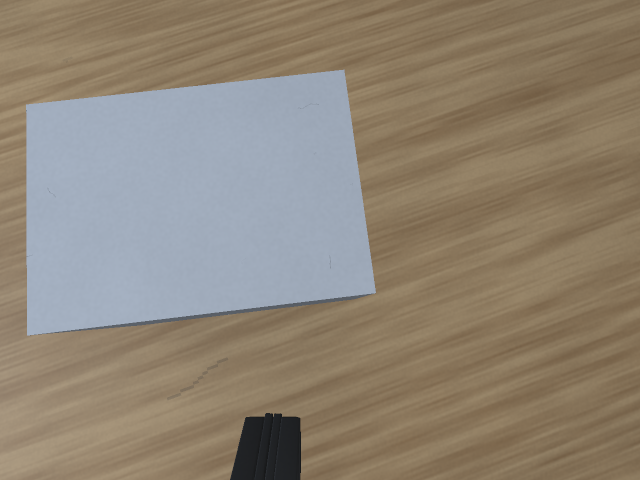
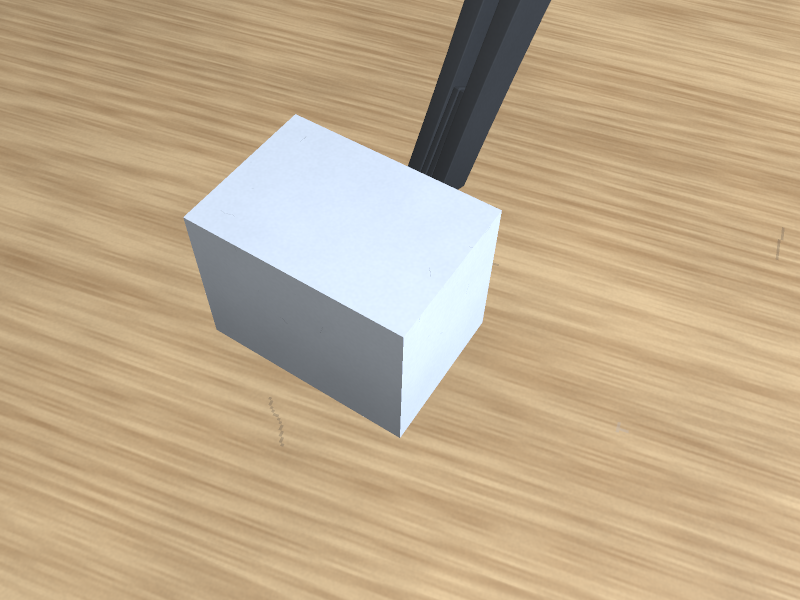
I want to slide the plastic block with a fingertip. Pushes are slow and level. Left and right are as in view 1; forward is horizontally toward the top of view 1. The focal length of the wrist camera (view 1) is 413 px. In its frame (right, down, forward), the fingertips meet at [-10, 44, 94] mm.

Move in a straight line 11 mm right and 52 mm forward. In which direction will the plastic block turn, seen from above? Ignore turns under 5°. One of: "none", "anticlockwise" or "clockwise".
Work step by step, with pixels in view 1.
The push goes from [274, 434] to [322, 212].
In view 1, it goes mostly up.
The center of mass is at [223, 221]. Projected to the push's height, it's at [235, 232].
The push's line passes right of the center of mass.
Pushing up, right of the center of mass, turns it counterclockwise.
Answer: anticlockwise

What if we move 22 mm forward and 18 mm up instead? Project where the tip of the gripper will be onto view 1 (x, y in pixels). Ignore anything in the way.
[266, 343]

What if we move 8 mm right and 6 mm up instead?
[308, 442]
